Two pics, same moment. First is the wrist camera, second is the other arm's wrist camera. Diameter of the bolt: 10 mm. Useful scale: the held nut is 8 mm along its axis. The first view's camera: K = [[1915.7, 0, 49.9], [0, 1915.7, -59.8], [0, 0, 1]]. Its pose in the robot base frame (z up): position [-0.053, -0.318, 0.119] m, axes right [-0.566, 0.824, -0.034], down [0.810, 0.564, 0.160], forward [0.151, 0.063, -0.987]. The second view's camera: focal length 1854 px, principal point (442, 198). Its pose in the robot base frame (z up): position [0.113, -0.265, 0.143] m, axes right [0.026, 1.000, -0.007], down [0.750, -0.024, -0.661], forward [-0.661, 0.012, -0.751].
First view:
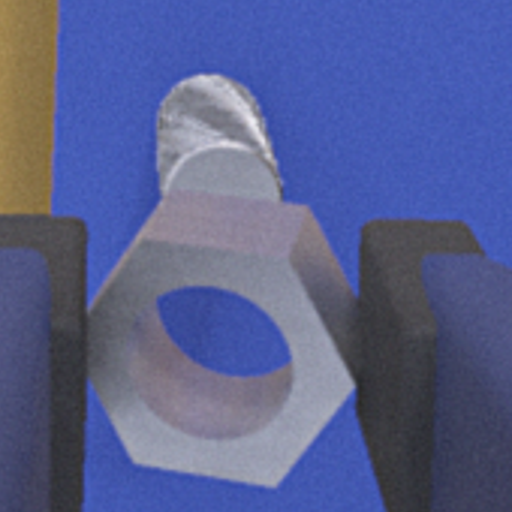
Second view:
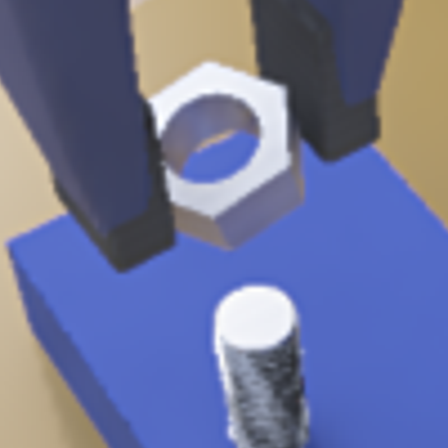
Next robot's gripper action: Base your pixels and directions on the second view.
Swing the held nut's rear end 9.8° right and 12.4° farther from the camera, pivoting on its leading end. Move the held nut 0.7 mm right. Then slide it straight on.

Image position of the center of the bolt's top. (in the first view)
(223, 200)

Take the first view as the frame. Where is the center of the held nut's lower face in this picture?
(234, 304)

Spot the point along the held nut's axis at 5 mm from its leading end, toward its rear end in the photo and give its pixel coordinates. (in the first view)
(219, 338)

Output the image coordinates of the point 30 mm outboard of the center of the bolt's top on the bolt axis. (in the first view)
(248, 337)

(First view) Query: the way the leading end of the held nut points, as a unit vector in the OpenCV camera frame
[0.28, -0.27, 0.92]

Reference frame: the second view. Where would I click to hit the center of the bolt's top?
(255, 317)

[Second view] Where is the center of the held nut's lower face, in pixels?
(230, 176)

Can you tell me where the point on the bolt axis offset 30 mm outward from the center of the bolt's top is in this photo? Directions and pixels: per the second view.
(231, 142)

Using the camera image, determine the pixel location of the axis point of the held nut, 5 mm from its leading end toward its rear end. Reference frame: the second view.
(218, 154)

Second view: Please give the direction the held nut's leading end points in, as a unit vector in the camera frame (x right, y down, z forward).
[0.14, 0.46, 0.88]

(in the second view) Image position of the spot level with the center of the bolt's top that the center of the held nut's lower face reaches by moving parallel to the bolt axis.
(249, 317)

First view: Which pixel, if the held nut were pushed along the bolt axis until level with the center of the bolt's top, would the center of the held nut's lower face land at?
(215, 197)

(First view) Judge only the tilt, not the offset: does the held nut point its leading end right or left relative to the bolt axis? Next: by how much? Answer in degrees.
15.2° right

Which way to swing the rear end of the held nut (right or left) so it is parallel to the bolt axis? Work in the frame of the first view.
right
